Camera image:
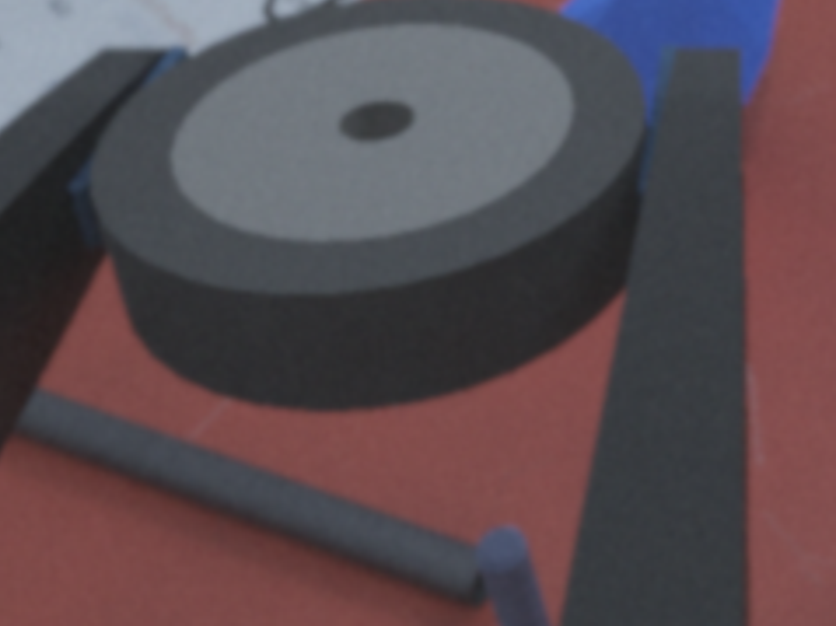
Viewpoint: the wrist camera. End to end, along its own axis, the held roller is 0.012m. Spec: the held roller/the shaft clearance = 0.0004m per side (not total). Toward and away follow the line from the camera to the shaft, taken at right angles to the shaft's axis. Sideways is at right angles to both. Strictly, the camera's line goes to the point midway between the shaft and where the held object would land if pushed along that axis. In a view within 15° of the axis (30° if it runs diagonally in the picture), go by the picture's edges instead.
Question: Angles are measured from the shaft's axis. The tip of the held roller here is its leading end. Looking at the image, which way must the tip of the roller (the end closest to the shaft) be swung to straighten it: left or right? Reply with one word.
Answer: right
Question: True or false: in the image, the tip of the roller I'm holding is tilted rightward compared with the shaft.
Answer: False
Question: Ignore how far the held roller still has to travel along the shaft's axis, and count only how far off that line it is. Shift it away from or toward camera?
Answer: Away
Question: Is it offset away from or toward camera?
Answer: Toward
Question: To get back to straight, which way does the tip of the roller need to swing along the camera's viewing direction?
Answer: Away from the camera
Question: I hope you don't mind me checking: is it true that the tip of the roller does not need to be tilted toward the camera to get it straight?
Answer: Yes
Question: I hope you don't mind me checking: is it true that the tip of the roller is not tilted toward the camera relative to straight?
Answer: No
